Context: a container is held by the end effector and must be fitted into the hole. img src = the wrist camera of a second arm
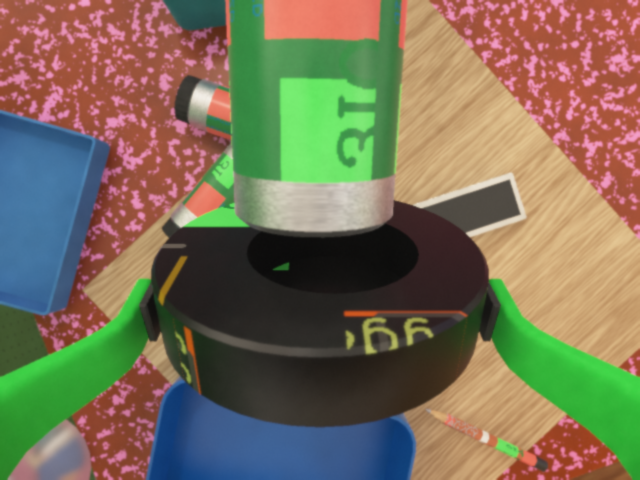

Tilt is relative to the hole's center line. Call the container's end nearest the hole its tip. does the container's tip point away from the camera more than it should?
no

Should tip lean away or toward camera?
away

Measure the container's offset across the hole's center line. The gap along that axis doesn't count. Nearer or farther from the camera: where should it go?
farther

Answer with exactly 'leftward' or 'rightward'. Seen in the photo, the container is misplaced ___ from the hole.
leftward

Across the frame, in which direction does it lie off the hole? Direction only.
left

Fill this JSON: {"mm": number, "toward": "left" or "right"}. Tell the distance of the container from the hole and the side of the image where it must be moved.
{"mm": 5, "toward": "right"}
